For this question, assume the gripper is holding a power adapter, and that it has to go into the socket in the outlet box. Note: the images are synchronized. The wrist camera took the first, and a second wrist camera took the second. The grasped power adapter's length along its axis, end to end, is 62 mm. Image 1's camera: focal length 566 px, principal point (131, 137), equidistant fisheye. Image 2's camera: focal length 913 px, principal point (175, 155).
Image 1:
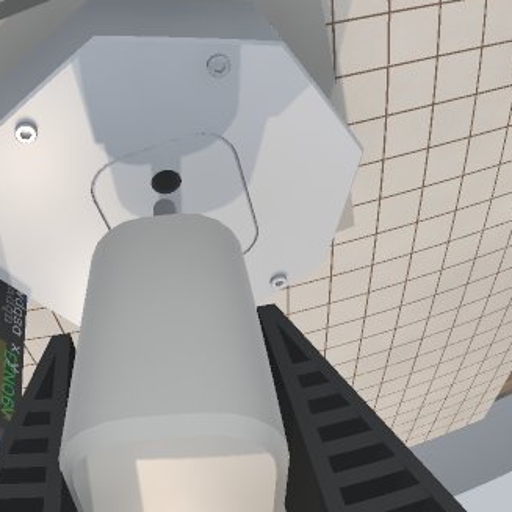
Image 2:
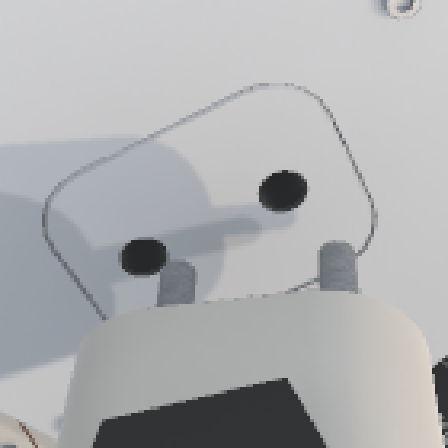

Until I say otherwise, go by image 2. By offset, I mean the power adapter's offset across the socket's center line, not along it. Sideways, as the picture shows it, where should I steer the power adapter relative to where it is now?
Further left
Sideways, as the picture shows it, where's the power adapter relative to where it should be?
Too far right
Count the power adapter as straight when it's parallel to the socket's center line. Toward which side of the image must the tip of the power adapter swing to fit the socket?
Left
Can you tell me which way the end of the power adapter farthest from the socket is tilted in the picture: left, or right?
Left
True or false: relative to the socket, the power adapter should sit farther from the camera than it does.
False
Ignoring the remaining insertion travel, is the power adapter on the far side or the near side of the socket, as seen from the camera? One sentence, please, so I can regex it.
It is on the far side.
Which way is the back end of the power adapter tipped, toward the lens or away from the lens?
Away from the lens
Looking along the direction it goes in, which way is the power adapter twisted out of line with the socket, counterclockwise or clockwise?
It's twisted 12° clockwise out of line.
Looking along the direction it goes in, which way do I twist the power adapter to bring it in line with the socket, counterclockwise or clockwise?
Twist it 12° counterclockwise.
